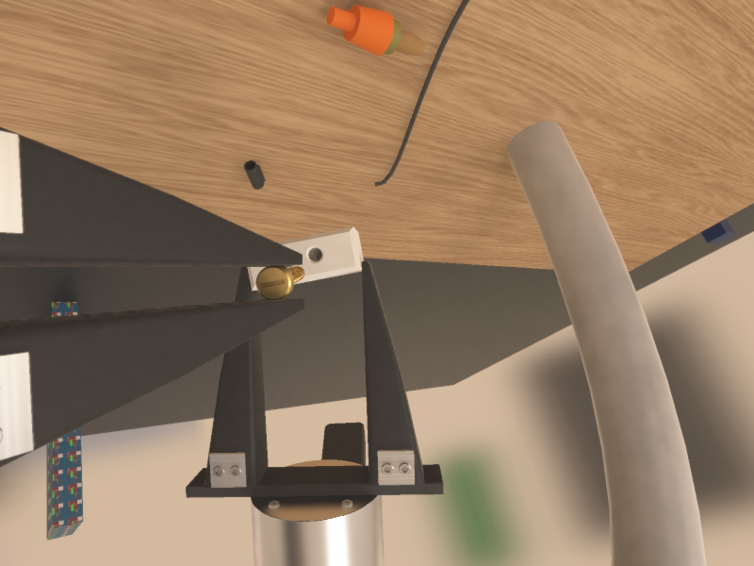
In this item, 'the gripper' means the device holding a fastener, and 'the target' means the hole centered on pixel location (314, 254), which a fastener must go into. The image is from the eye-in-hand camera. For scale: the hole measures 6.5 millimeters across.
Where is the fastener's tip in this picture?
(297, 273)
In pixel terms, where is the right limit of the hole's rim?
(321, 254)
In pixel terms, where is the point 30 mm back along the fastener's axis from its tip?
(280, 280)
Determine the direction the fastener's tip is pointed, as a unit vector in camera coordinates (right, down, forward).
[0.04, -0.10, 0.99]
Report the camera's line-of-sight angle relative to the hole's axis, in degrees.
10 degrees
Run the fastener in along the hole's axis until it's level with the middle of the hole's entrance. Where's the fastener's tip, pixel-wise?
(311, 273)
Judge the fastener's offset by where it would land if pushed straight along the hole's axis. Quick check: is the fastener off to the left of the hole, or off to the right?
It's off to the left.
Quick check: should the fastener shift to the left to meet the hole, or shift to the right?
It should shift to the right.
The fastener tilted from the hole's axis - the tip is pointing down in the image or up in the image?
up
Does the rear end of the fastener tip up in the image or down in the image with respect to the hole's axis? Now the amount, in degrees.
down, 5 degrees
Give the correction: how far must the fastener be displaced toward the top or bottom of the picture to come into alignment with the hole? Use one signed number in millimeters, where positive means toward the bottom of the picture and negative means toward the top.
-9 mm
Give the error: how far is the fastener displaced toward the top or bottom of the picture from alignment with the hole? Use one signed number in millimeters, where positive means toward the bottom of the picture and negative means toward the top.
+9 mm
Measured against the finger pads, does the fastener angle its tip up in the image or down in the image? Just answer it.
up
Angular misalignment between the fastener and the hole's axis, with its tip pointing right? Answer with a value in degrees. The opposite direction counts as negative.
0
